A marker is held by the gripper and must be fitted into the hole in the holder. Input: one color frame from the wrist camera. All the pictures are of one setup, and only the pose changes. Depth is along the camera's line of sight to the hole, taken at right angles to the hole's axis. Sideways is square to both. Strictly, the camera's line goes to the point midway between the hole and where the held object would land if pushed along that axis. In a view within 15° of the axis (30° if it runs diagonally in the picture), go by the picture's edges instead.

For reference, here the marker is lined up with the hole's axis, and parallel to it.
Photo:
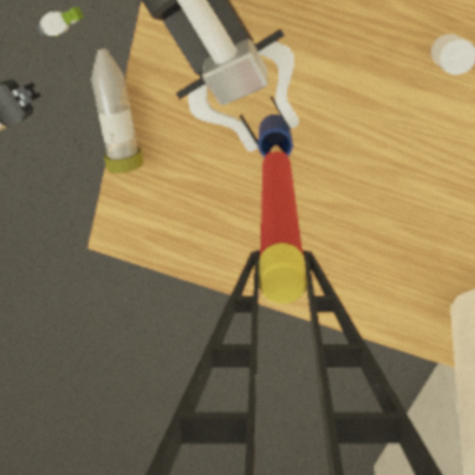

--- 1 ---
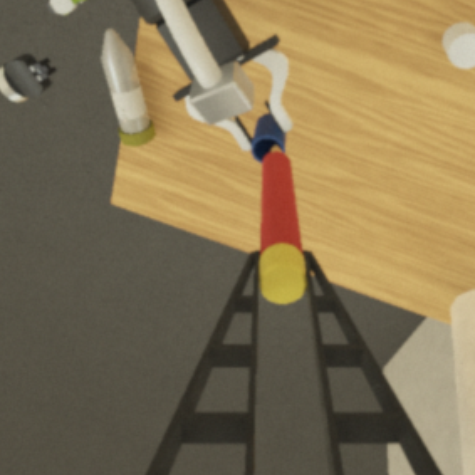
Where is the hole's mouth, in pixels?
x=267, y=150

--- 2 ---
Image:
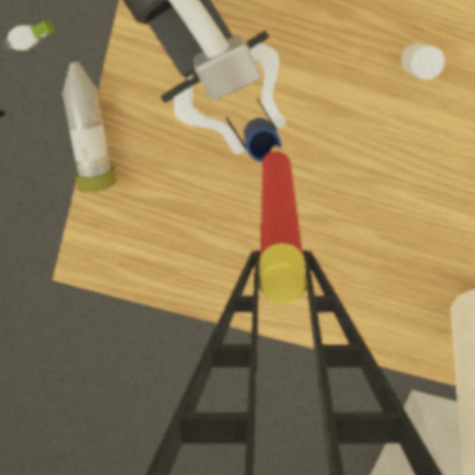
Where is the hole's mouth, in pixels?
x=263, y=145

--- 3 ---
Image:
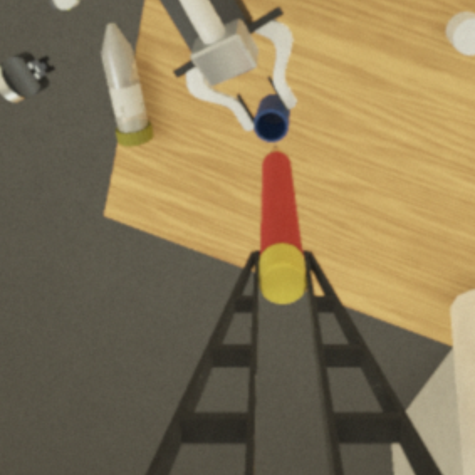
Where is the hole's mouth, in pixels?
x=270, y=126

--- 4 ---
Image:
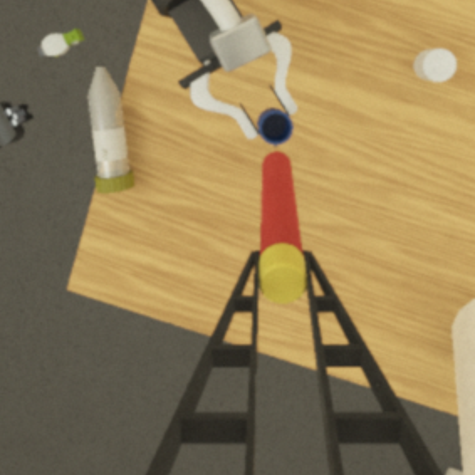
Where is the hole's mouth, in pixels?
x=276, y=127

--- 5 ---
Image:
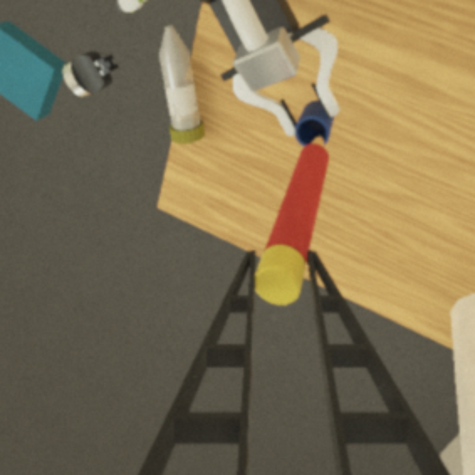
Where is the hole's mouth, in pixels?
x=311, y=132

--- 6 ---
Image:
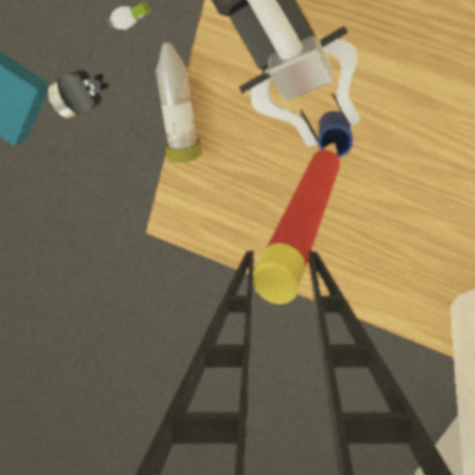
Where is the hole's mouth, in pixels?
x=335, y=141

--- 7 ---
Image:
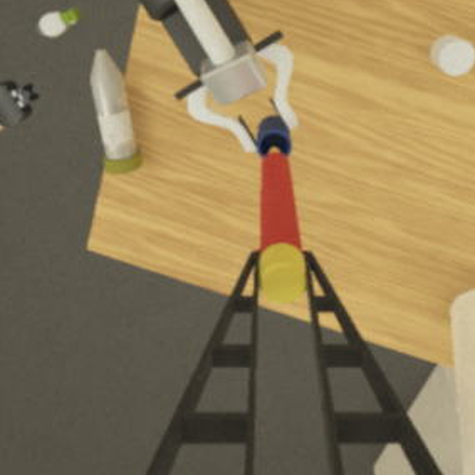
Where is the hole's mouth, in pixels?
x=274, y=146
